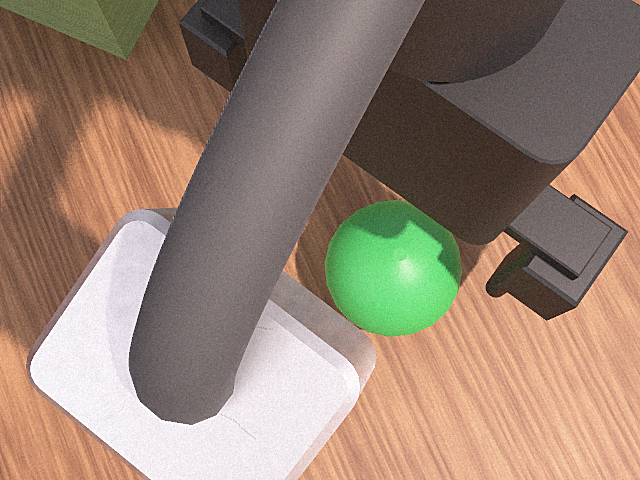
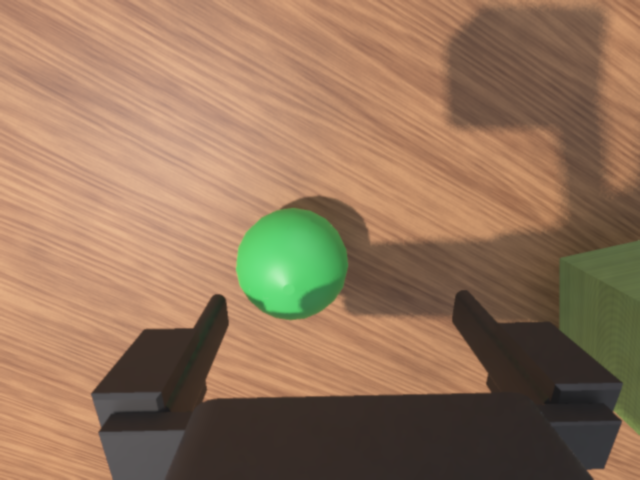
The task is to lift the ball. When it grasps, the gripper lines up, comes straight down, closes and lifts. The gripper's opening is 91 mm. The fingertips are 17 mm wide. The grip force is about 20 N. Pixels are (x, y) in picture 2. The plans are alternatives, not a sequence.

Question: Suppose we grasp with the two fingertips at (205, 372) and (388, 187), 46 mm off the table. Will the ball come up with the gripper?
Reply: No

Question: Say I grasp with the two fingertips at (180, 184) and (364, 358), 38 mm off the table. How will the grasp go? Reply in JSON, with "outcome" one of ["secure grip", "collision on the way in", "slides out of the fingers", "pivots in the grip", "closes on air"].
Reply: {"outcome": "slides out of the fingers"}

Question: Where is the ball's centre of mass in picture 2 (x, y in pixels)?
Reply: (292, 263)

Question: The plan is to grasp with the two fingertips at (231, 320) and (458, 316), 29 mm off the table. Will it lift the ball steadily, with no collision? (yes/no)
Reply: no

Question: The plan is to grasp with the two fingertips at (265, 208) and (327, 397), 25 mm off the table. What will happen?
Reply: It's held firmly, and lifts cleanly.

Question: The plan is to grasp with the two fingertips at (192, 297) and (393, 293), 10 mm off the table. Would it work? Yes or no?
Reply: No

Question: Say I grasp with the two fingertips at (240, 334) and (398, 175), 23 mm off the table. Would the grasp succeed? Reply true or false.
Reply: true

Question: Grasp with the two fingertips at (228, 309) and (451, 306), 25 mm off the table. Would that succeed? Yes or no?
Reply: No
